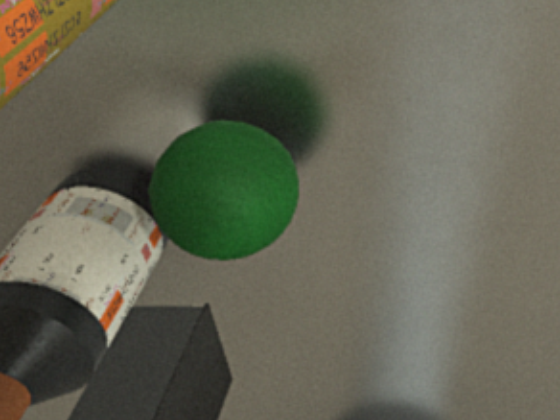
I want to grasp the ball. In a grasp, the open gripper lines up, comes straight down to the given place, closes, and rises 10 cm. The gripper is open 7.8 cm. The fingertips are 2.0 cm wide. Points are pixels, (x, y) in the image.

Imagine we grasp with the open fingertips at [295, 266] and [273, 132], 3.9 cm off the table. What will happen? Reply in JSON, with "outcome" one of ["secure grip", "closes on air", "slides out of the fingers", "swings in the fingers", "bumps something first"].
{"outcome": "slides out of the fingers"}
